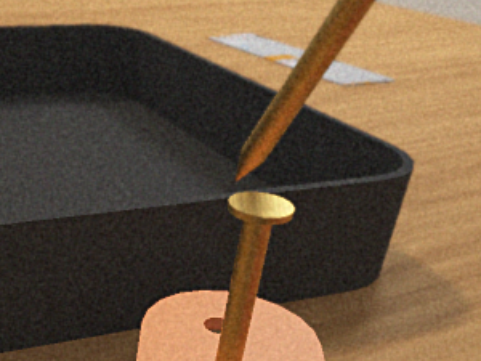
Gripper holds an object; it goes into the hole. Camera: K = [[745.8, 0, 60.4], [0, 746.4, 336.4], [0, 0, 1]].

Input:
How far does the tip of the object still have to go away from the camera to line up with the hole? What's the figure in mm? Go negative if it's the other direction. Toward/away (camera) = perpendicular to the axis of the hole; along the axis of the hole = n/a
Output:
+1.5
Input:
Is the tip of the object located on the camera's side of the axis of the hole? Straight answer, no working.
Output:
Yes
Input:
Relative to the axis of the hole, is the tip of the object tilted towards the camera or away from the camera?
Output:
Away
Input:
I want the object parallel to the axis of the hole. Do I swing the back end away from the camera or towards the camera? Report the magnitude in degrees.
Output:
24 degrees away
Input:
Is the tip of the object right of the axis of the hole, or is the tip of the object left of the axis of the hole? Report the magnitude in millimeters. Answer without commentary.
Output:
1.7 mm left
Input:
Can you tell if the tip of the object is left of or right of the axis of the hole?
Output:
Left
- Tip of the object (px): (236, 179)
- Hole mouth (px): (219, 325)
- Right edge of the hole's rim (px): (235, 328)
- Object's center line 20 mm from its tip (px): (301, 82)
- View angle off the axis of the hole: 59 degrees
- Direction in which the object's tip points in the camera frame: [-0.23, 0.47, 0.85]
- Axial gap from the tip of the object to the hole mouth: 27.6 mm
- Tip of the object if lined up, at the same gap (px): (248, 177)
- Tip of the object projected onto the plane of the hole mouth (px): (208, 328)
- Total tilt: 30 degrees
